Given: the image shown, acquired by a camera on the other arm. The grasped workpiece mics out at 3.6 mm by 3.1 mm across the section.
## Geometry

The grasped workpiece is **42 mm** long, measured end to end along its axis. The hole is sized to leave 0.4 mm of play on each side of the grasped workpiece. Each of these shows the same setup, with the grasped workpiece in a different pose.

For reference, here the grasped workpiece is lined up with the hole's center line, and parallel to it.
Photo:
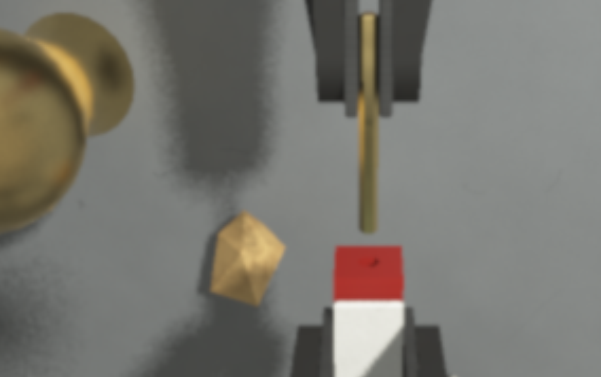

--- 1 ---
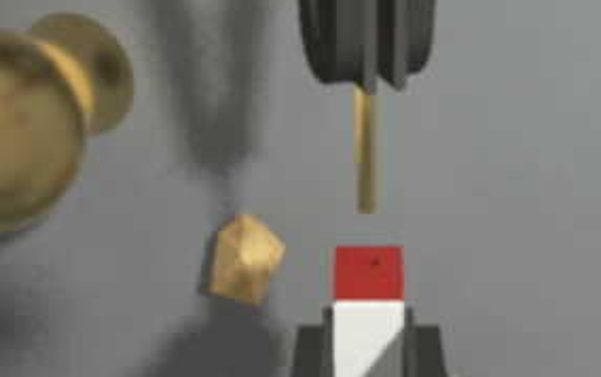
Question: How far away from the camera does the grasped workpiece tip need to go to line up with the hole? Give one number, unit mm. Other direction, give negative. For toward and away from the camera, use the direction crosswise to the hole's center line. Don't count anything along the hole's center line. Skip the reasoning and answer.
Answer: 0
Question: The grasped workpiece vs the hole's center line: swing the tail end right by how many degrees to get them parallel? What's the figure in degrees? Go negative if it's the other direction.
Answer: 0.0
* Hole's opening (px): (368, 261)
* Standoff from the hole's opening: 11 mm
